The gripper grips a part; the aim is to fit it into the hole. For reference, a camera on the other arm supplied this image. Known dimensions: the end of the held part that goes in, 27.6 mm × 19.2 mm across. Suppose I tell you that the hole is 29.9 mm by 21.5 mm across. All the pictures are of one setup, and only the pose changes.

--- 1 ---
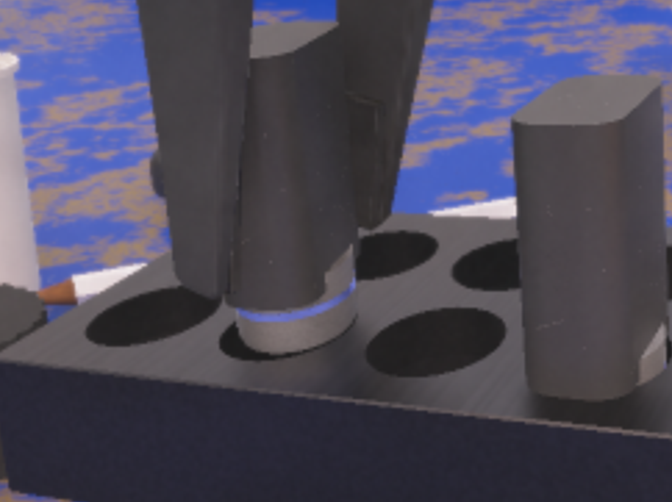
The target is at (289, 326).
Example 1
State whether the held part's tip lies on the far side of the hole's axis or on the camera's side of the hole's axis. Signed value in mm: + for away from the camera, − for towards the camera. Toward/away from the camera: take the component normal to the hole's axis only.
+0.8

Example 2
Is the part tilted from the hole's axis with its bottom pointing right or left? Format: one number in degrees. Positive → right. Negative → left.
0

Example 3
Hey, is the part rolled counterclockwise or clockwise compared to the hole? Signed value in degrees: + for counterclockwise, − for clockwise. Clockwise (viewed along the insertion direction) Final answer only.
+8
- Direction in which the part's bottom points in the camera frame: [0.09, 0.96, 0.27]

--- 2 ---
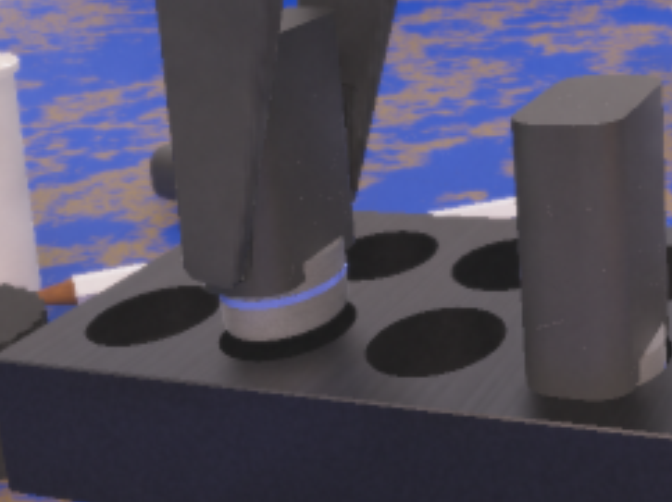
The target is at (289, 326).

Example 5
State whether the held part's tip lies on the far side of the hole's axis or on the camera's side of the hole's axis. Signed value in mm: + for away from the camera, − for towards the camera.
0.0

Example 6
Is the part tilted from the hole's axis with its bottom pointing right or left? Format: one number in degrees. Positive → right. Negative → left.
0

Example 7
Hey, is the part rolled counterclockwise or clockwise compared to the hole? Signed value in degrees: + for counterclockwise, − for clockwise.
0
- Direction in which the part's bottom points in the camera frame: [0.09, 0.96, 0.27]

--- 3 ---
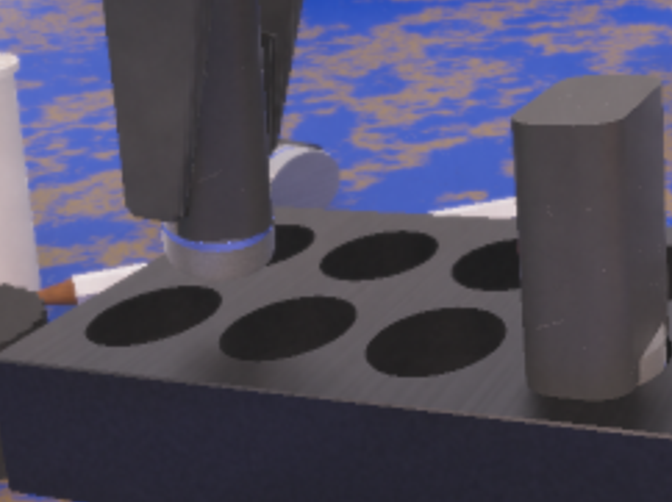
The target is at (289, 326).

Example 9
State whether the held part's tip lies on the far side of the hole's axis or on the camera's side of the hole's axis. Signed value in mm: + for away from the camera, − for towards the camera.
+11.1

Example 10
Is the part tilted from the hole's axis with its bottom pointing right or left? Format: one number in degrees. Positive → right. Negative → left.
-2

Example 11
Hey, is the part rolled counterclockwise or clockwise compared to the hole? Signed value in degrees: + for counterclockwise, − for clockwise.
+37
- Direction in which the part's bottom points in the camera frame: [0.04, 0.93, 0.36]

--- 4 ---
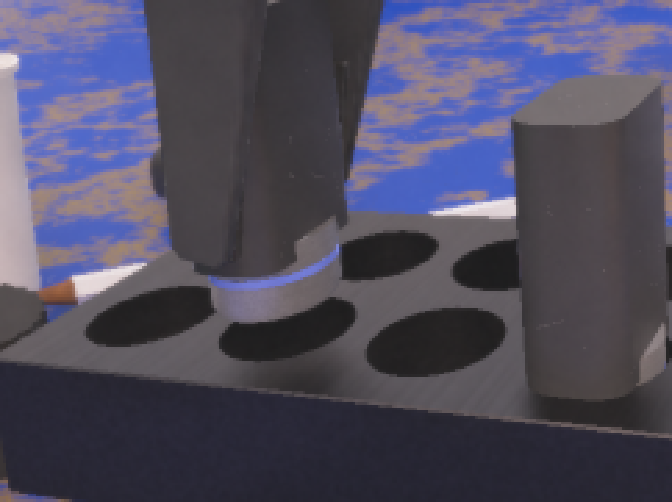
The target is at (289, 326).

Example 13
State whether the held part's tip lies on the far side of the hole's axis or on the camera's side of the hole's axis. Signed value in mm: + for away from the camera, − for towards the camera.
-5.2

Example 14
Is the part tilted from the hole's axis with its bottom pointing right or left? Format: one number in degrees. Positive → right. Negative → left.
0

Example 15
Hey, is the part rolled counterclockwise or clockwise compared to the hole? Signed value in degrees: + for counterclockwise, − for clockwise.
0
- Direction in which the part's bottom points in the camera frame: [0.09, 0.96, 0.27]
